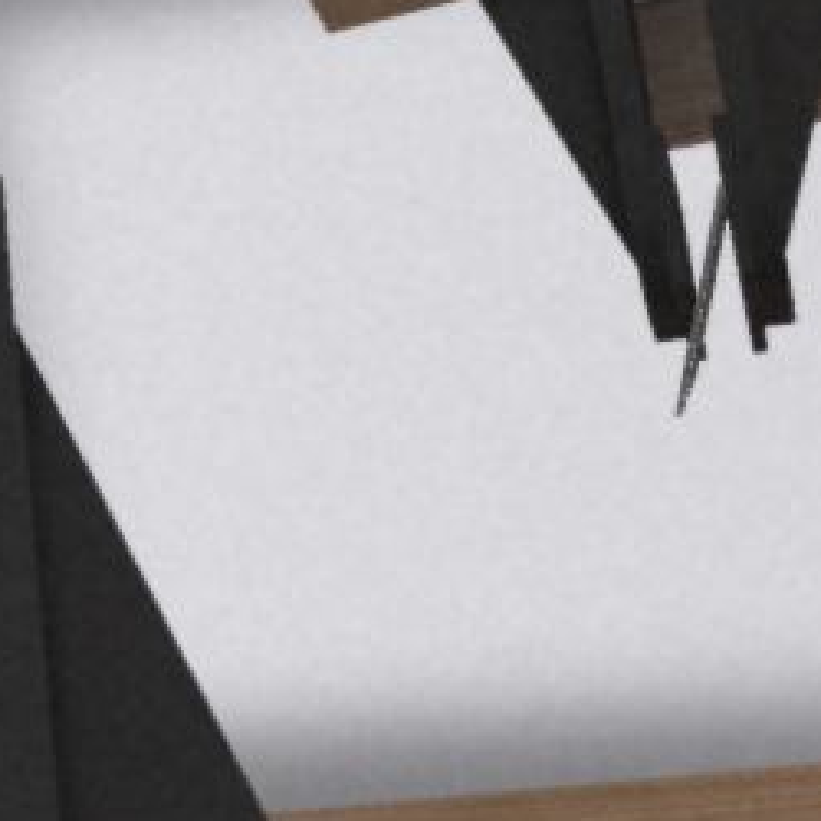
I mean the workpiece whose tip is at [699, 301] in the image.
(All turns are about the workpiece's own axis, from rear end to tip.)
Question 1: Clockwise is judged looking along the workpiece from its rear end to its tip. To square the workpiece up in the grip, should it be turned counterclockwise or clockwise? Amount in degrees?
clockwise, 19 deg

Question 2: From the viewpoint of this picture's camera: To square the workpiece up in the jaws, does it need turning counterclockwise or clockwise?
counterclockwise

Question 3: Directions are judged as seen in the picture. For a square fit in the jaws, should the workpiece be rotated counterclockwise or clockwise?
counterclockwise

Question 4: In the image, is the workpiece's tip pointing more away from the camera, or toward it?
toward
